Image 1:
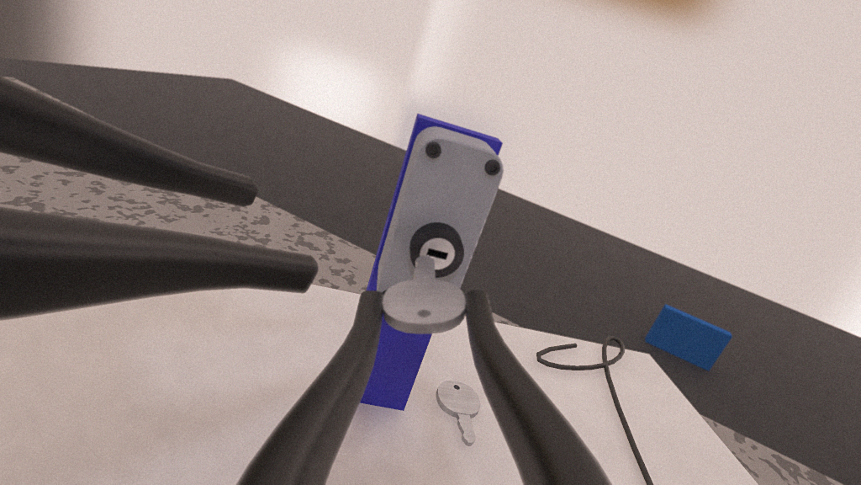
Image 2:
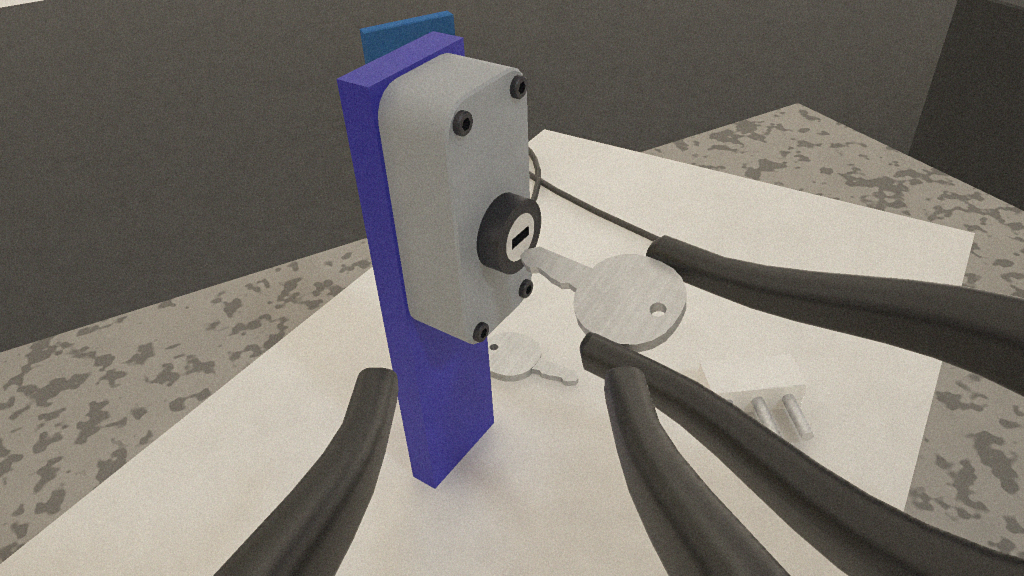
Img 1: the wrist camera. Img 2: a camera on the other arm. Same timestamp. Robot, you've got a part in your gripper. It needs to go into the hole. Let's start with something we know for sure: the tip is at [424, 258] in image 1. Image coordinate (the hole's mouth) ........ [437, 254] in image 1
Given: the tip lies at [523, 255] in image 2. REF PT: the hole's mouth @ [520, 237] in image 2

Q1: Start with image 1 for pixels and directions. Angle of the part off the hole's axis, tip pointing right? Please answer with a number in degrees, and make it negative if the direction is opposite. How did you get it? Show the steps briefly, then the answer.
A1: Tip at [424, 258]
30 mm back along its center line: [424, 300]
If it were straight, that would be at [429, 299]
The difference has a component of 5.3 px left
At about 3.08 px/mm, that's 5.3 / 3.08 = 1.7 mm
Its back end leans asin(1.7 / 30) = 3° that way, so its tip points right
Answer: +3

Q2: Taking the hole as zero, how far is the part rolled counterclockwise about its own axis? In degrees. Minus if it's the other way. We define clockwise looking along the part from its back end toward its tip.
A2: +17

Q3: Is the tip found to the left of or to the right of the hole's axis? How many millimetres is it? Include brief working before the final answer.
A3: Tip at [424, 258], hole at [437, 254]
Gap along the axis ≈ 4.5 mm
Pushed straight in, it lands at [423, 253]
Its miss has a component of 13.7 px left
Scale that way ≈ 2.53 px/mm
Offset = 13.7 / 2.53 = 5.4 mm
Answer: left, 5.4 mm

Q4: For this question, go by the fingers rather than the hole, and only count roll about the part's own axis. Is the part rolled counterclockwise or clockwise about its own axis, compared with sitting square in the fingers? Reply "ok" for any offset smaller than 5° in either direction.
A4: ok

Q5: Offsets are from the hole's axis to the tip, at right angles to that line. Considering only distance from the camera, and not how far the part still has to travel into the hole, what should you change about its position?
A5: Move it farther from the camera

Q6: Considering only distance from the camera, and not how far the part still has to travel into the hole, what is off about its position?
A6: It is too close to the camera
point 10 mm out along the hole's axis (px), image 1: [439, 265]
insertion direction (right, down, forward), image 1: [-0.07, -0.41, 0.91]
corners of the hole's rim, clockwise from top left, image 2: [511, 239], [528, 225], [528, 234], [512, 249]
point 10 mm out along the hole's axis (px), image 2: [551, 248]
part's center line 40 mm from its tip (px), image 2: [657, 313]
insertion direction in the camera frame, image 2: [-0.83, -0.32, 0.46]
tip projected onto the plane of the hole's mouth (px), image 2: [509, 250]

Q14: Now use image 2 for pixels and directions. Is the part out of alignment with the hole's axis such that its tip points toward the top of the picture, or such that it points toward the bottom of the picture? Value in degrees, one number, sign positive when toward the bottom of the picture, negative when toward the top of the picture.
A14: -3

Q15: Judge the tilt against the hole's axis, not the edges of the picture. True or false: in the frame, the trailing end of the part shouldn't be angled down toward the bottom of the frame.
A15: True
